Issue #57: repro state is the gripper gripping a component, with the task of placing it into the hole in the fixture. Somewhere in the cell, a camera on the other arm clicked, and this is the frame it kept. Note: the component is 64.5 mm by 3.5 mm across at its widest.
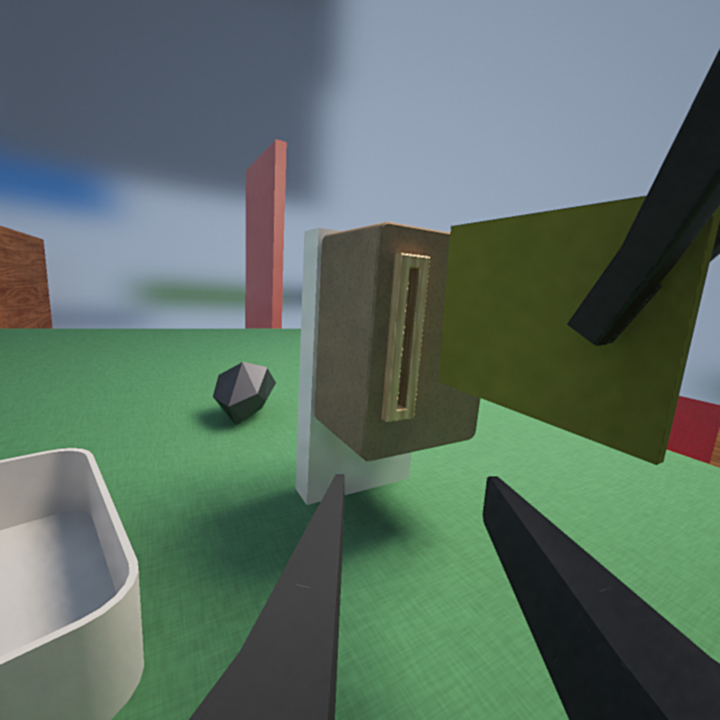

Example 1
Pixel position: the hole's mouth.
(408, 341)
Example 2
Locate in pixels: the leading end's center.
(447, 307)
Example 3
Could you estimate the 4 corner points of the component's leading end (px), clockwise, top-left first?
(450, 225), (456, 226), (444, 381), (438, 382)
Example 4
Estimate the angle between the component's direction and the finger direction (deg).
61.0
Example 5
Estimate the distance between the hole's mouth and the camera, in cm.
16.9 cm
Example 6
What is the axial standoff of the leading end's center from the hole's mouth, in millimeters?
18.1
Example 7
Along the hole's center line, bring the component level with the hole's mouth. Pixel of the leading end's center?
(419, 304)
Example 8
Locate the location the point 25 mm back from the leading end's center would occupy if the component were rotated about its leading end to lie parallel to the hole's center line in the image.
(496, 313)
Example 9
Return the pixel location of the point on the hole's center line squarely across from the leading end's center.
(434, 348)
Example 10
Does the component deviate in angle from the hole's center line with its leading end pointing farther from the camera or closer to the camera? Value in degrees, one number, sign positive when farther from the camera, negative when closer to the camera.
+0.4
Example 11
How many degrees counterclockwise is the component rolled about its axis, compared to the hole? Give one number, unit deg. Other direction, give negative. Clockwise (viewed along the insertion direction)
+2.5
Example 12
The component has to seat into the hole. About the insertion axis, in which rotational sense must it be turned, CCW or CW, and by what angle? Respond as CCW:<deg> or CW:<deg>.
CW:2.5
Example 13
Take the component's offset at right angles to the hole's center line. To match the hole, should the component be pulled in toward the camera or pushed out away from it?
Pulled in
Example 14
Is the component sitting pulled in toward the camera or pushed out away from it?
Pushed out away from the camera, 1.9 mm.
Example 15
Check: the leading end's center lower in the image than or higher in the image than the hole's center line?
Higher
